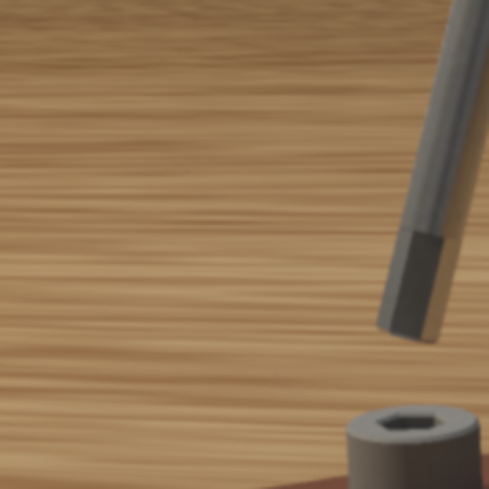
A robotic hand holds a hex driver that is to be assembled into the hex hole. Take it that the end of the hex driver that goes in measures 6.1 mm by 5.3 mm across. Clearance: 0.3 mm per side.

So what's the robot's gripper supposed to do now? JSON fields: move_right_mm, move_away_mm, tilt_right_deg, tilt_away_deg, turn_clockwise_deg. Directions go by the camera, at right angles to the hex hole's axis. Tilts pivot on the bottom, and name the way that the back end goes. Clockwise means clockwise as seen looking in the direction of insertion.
{"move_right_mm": 0.2, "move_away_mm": 0.8, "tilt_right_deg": -16, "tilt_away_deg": -8, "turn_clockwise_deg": 3}

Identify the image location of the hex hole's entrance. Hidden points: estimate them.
(412, 421)

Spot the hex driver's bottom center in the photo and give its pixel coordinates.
(406, 337)

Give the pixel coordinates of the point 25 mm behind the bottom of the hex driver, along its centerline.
(469, 74)

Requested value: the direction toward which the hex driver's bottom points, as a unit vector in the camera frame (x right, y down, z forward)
[-0.23, 0.97, 0.12]

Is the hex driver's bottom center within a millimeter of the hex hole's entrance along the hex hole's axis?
No

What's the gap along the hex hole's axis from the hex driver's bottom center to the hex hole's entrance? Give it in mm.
8 mm

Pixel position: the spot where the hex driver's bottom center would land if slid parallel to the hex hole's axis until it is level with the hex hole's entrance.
(410, 423)
